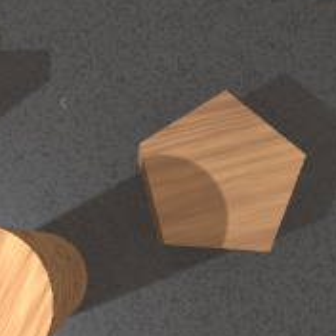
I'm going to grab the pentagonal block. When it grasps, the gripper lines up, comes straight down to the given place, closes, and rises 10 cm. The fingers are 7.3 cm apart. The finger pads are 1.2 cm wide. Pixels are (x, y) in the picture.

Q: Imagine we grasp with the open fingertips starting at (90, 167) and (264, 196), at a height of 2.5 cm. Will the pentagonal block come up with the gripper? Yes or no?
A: No
